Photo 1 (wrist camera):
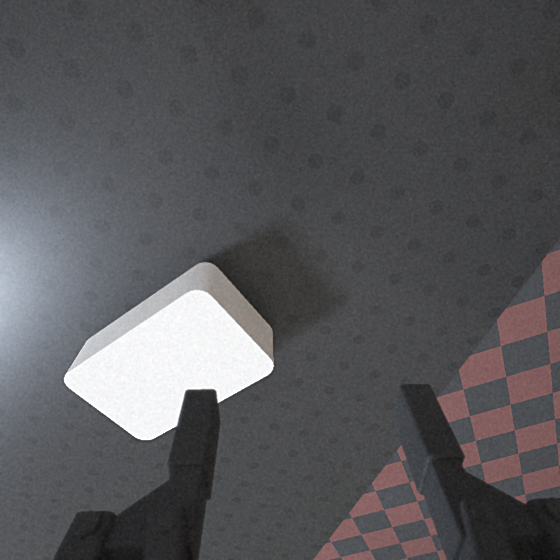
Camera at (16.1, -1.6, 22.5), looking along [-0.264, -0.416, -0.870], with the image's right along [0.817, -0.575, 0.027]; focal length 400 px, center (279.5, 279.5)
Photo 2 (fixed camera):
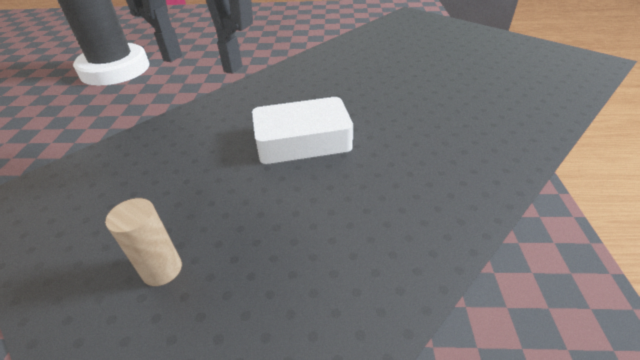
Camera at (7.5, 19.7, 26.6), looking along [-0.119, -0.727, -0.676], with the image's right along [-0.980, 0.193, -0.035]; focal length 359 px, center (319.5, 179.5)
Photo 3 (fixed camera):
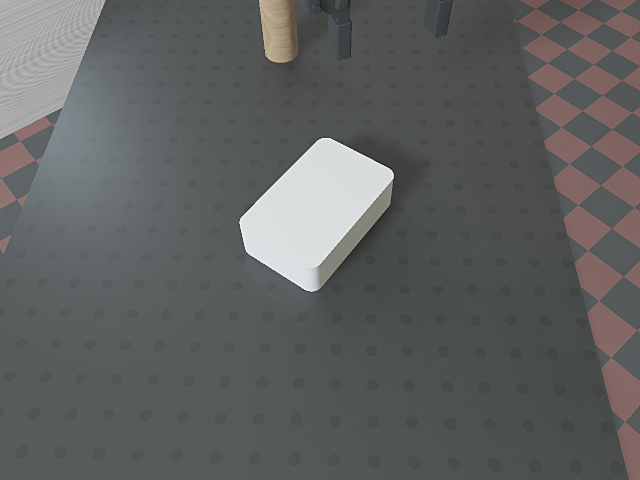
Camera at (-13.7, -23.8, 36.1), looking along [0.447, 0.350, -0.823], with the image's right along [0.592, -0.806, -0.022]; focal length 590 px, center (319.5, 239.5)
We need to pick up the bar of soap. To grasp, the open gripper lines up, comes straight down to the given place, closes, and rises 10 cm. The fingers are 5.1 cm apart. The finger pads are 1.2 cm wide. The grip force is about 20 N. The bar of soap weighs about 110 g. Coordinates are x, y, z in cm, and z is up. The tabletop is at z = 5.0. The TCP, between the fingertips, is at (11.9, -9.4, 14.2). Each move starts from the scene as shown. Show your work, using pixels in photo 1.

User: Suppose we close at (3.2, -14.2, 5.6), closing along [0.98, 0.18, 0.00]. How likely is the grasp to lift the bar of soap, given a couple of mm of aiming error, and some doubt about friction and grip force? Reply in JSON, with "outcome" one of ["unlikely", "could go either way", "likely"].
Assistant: Open fingertips: (188, 425) and (245, 379)
Their height above the table: 0.6 cm
Way in: clear.
Between the pads: nothing. They close 0.5 cm to the side of it.
Answer: {"outcome": "unlikely"}

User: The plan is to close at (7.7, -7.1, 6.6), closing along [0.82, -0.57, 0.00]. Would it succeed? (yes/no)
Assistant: Open fingertips: (133, 288) and (245, 287)
Their height above the table: 1.6 cm
Way in: clear.
The fingers overlap it by 1.1 cm from their tips.
They meet a corner or a slope.
That's too steep for friction to hold.
Answer: no

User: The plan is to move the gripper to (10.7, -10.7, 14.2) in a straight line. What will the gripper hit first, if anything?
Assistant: Path of the gripper's tip: (307, 404) to (296, 445)
Height above the table: 9.2 cm to 9.2 cm
Nothing is in the way.
Answer: Nothing
